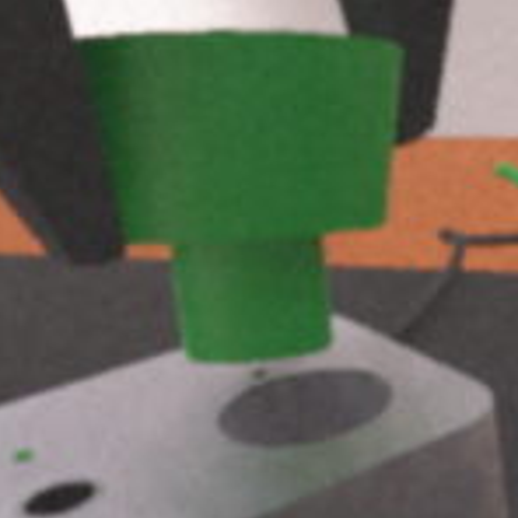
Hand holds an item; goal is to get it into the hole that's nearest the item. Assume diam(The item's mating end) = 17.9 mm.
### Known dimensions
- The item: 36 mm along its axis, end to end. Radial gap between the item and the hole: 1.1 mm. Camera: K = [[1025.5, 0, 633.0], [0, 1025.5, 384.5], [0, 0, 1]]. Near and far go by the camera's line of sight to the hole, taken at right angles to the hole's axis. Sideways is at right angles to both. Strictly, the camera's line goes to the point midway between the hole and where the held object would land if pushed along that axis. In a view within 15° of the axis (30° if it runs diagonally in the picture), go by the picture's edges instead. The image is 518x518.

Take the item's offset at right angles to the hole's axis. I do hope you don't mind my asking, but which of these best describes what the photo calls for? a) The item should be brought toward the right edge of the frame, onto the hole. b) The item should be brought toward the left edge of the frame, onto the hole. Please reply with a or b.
a

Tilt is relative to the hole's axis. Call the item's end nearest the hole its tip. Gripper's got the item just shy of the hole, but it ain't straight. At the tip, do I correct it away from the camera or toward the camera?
Away

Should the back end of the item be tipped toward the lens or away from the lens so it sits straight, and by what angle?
Toward the lens, 13.1°

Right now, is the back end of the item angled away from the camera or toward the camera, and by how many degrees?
Away from the camera, 13.1 degrees

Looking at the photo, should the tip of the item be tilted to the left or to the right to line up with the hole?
To the right.

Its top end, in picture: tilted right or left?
right

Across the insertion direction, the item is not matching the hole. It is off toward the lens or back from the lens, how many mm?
Back from the lens, 9.1 mm.
